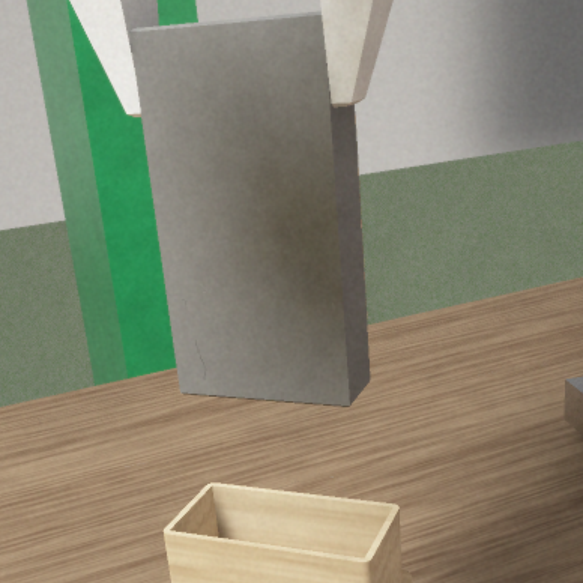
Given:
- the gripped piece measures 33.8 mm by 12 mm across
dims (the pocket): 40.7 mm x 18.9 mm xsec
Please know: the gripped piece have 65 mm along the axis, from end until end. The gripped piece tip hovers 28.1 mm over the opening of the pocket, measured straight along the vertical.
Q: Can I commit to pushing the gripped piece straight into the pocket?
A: Yes. It's lined up and straight, so push it straight in.
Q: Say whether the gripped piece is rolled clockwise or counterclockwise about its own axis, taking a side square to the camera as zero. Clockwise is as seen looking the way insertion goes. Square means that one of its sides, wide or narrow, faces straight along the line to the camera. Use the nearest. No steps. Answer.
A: Clockwise
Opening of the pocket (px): (281, 518)
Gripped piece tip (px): (275, 389)
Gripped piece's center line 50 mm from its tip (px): (247, 113)
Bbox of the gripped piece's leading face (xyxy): [184, 373, 367, 407]
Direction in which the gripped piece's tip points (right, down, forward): [0.08, 0.93, 0.36]
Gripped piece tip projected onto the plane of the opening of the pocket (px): (288, 519)
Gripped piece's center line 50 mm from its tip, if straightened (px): (247, 113)
